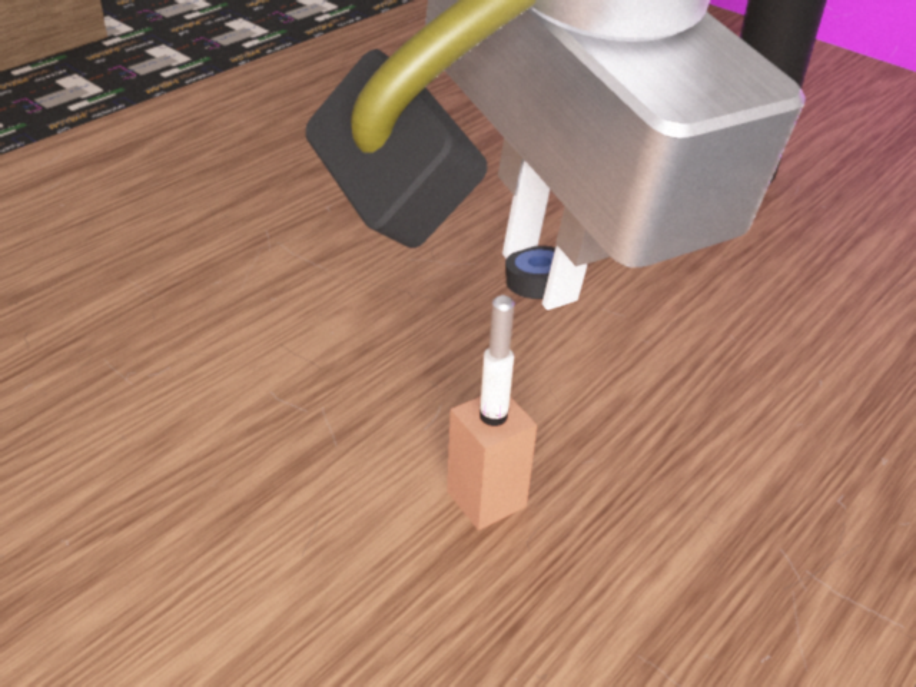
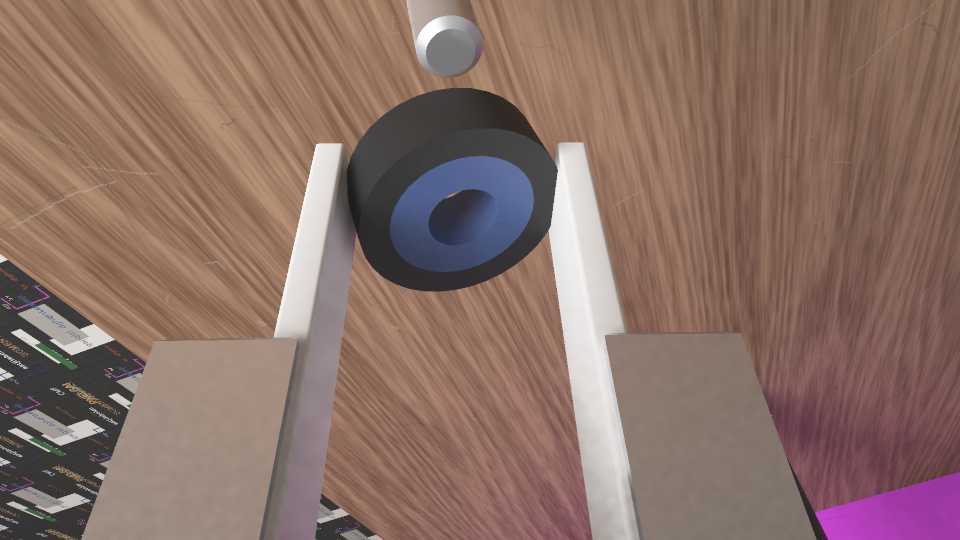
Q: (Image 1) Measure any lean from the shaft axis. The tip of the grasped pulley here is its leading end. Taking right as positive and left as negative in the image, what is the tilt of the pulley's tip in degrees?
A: 6°

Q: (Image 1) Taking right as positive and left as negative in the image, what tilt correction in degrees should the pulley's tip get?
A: -6°

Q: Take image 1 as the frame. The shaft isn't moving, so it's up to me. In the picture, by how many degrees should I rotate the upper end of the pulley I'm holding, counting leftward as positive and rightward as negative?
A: -6°

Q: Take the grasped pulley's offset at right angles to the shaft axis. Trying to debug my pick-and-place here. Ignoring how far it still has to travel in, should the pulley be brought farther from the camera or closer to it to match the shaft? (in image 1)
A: Closer

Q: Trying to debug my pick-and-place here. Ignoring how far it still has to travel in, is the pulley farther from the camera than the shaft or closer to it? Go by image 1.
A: Farther

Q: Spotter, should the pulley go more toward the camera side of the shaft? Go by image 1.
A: Yes

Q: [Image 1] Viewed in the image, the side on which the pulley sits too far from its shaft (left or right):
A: Right

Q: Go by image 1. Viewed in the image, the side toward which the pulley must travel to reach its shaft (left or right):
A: Left

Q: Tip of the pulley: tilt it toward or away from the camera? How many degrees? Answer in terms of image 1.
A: Away, 7°
